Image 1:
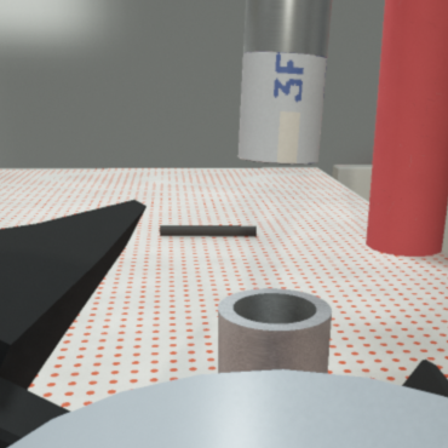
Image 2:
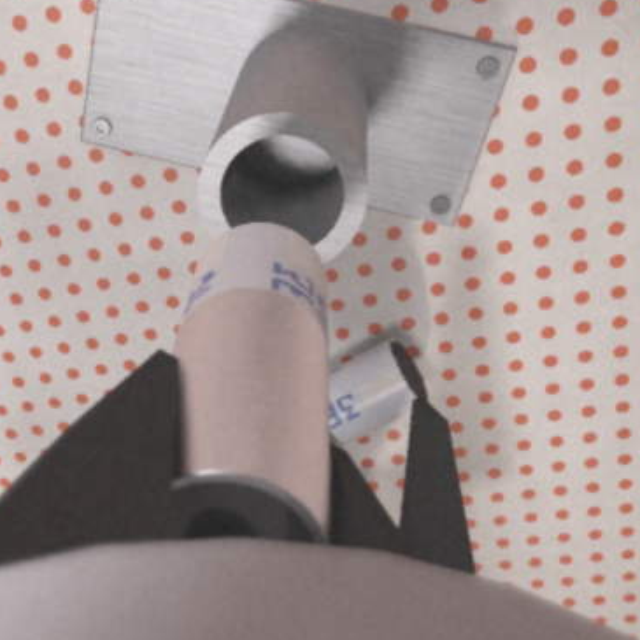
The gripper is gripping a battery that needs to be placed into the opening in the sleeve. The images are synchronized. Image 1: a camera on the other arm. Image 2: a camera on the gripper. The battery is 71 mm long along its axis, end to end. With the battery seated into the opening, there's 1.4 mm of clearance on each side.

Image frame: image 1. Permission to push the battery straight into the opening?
Not yet. Swing the battery's back end 2 degrees left and 3 degrees closer to the camera, pivoting on its leading end. Shift the battery 1.1 mm closer to the camera. Then push it straight in.
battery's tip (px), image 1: [277, 160]
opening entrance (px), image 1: [274, 307]
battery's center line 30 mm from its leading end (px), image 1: [286, 37]
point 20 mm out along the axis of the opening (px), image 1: [276, 239]
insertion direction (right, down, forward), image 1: [-0.01, 0.94, 0.34]
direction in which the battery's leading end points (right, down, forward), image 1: [-0.06, 0.96, 0.29]
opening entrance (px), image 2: [281, 196]
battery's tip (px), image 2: [260, 285]
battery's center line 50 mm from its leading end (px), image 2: [237, 454]
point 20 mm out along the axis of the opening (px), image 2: [273, 238]
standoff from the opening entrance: 41.1 mm
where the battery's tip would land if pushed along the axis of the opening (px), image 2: [279, 191]
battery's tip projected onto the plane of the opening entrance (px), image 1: [273, 306]
